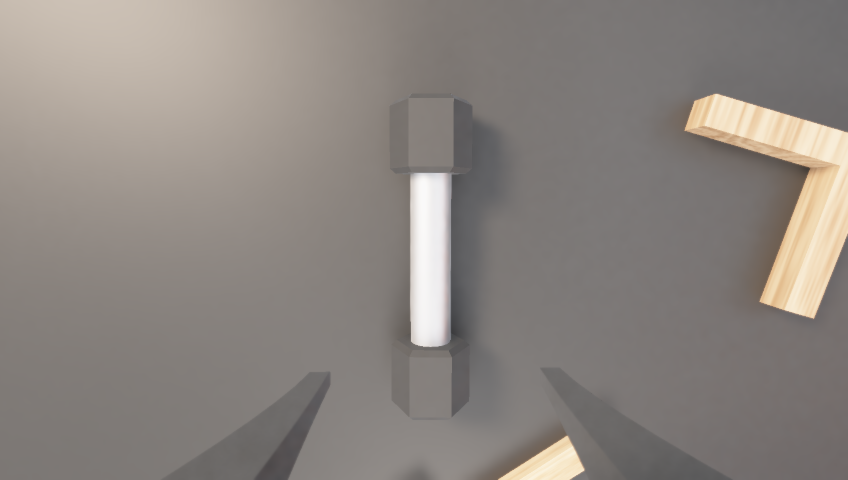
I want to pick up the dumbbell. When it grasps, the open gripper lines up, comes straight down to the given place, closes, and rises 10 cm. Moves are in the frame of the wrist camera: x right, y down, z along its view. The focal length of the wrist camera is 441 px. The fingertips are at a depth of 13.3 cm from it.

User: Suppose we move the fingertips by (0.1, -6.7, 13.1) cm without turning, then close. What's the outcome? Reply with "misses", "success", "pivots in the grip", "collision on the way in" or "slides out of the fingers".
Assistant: pivots in the grip
